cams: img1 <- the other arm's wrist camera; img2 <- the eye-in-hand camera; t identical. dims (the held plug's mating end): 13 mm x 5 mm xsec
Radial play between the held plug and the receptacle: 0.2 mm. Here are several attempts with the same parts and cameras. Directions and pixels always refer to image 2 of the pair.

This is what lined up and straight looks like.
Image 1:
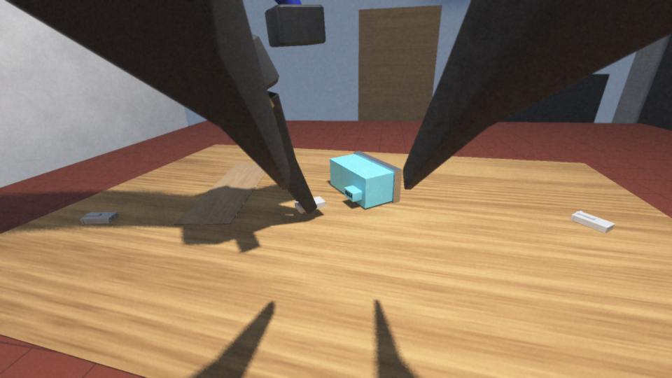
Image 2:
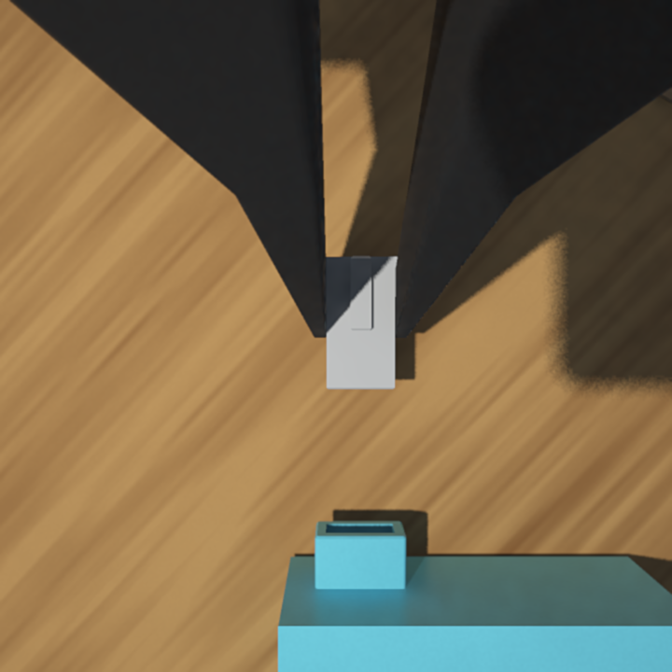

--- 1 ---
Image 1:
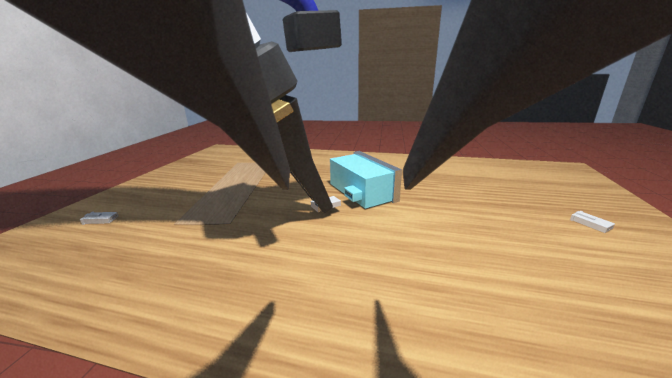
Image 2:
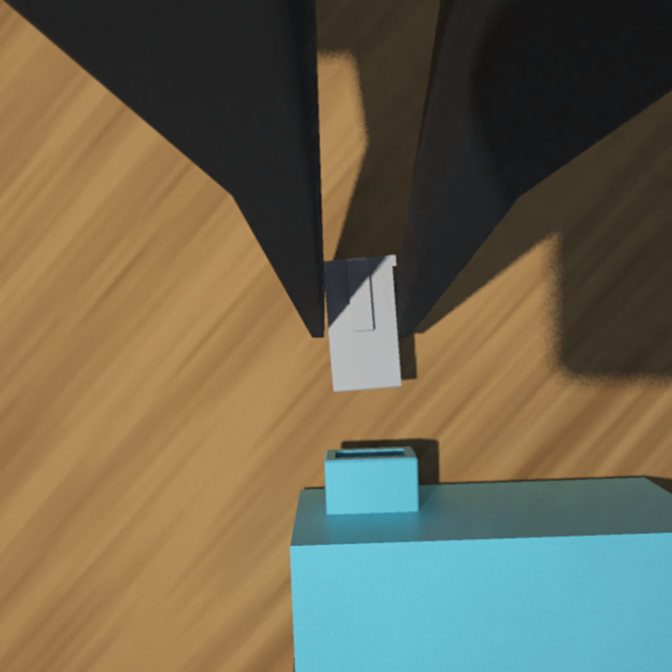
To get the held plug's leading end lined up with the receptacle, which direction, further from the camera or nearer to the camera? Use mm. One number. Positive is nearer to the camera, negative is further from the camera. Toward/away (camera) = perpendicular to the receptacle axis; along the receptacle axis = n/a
3.3
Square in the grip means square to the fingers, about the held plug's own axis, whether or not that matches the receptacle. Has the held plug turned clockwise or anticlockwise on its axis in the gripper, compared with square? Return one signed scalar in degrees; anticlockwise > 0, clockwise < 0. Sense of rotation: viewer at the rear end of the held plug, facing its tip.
0
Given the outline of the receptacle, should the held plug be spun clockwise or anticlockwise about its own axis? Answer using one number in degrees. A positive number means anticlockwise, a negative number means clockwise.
0
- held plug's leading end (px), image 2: [366, 387]
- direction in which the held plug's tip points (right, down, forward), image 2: [0.08, 0.99, 0.10]

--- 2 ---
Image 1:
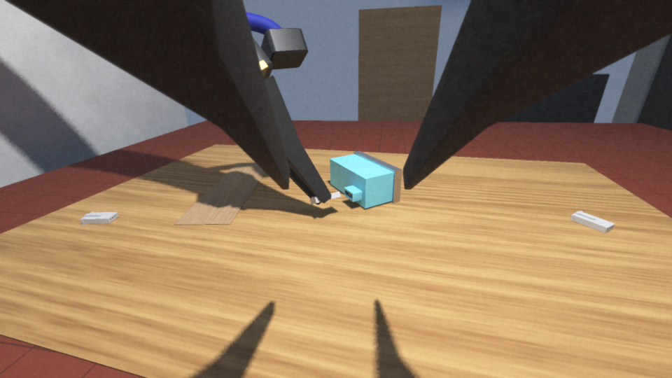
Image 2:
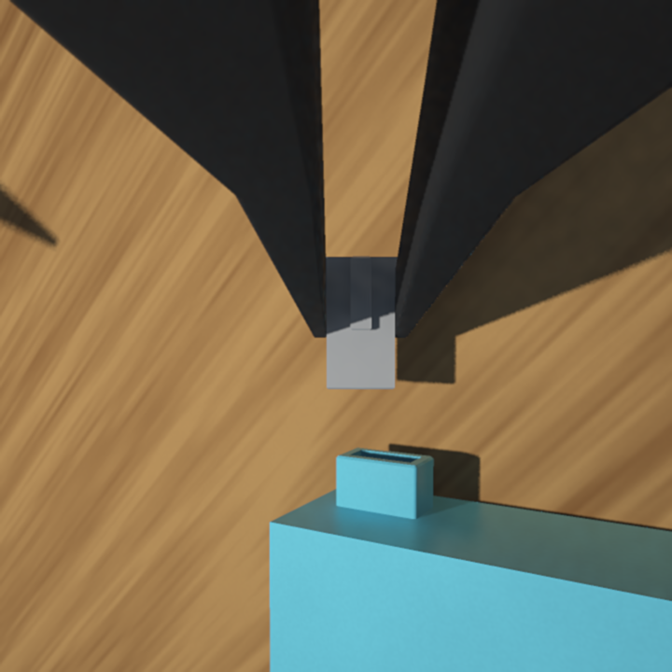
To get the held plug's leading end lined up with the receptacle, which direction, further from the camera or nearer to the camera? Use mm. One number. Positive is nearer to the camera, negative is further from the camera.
-2.6
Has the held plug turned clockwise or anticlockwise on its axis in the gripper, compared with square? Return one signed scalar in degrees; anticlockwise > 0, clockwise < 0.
0
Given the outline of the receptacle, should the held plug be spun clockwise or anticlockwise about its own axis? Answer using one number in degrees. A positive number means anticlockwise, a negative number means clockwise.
-29
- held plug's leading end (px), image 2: [360, 387]
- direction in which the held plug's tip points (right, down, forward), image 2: [0.00, 1.00, 0.05]

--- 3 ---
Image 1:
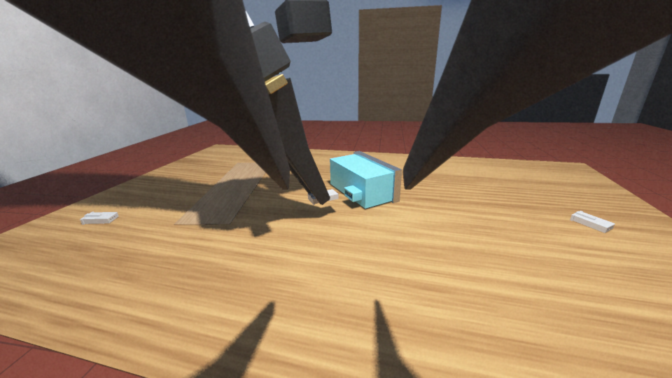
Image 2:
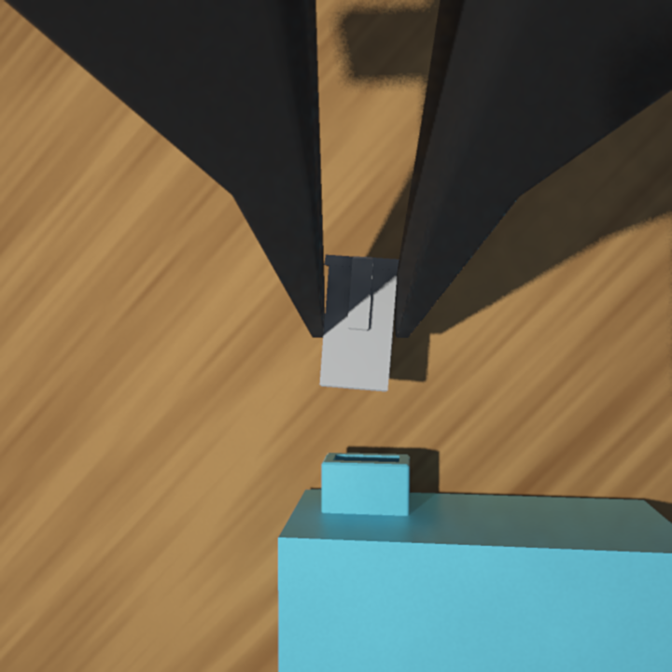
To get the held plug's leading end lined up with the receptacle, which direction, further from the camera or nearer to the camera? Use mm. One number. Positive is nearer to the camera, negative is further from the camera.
-5.2
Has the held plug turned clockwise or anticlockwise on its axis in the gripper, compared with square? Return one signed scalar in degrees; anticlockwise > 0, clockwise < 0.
-5
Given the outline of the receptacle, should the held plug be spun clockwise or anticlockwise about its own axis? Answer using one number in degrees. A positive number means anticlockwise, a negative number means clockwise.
-2
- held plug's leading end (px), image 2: [354, 387]
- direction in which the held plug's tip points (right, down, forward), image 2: [-0.07, 1.00, 0.06]

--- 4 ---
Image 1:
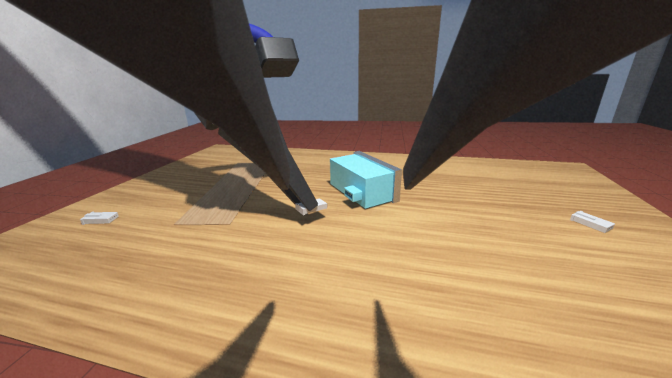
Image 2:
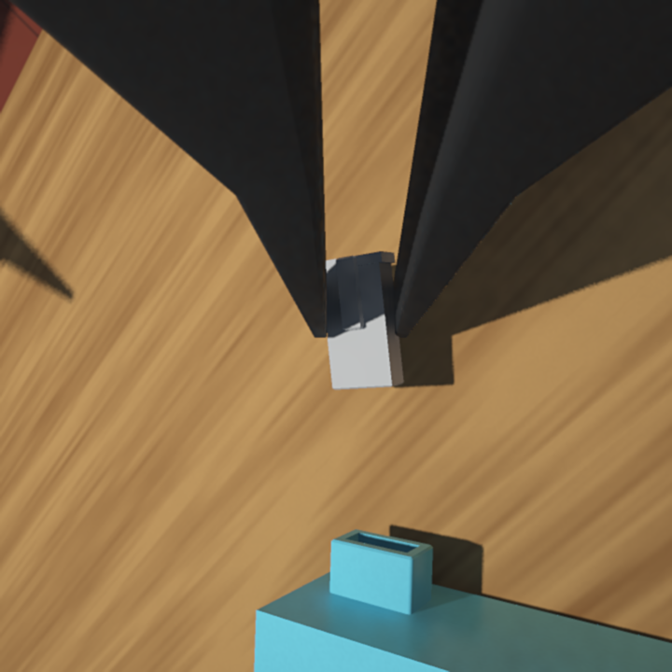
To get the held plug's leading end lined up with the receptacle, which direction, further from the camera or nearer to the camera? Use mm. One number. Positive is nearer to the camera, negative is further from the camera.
2.0
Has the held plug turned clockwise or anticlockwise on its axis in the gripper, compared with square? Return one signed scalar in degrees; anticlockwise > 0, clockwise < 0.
-32
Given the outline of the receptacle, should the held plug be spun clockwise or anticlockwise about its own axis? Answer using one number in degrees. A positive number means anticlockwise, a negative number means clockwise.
-1
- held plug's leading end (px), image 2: [367, 386]
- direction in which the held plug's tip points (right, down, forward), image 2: [0.10, 0.99, 0.00]
